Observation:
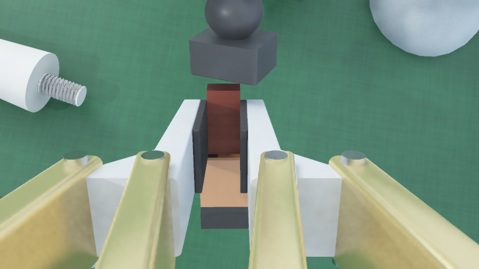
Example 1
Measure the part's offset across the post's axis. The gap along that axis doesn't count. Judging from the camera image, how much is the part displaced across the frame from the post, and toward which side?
3.4 mm toward the right
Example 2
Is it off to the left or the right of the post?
right
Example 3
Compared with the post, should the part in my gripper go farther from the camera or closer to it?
It should go closer to the camera.
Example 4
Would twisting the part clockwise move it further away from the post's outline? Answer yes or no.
Yes
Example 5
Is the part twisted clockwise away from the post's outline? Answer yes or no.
Yes
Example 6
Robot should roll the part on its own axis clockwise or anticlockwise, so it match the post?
anticlockwise
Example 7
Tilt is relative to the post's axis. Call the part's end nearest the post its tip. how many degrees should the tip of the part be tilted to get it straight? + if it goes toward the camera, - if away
+5°
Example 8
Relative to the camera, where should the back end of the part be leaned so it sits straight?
Away from the camera
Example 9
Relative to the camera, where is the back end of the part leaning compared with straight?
Toward the camera
